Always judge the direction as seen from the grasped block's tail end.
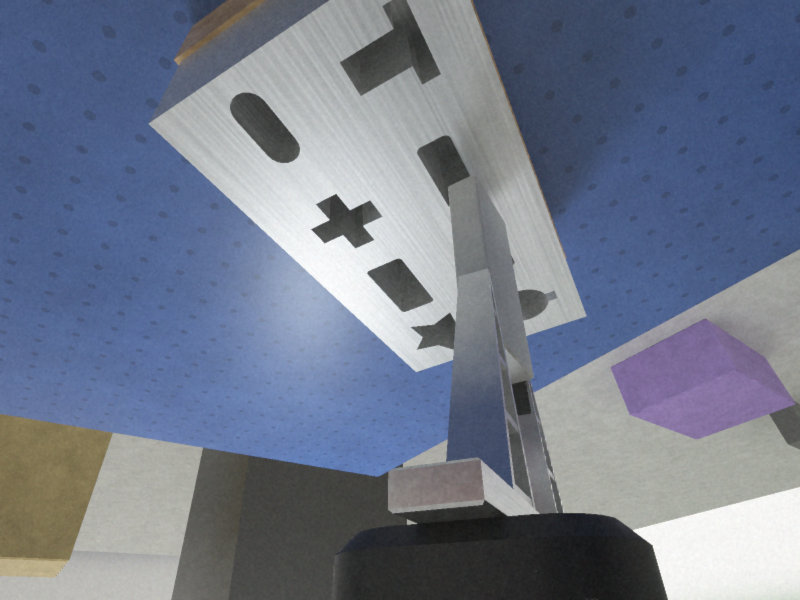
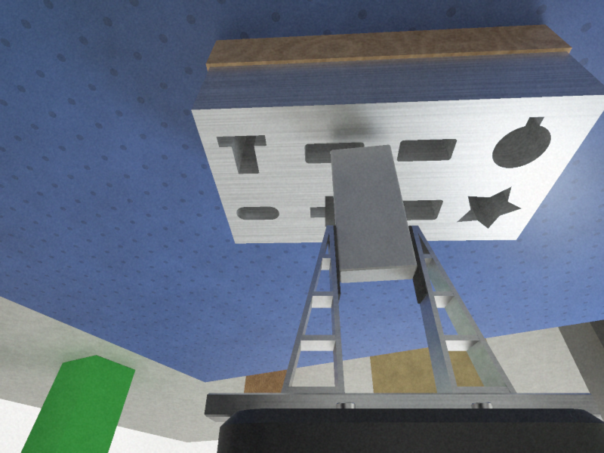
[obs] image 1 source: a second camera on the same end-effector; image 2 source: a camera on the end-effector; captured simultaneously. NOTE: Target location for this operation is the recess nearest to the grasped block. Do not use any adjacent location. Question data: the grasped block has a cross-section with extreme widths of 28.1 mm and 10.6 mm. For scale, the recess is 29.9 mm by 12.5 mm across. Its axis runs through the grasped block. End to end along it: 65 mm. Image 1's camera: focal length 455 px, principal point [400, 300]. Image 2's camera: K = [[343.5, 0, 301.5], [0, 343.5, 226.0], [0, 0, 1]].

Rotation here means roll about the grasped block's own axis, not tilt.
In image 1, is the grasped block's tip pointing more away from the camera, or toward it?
away
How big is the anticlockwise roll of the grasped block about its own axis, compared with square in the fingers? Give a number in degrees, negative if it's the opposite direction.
7
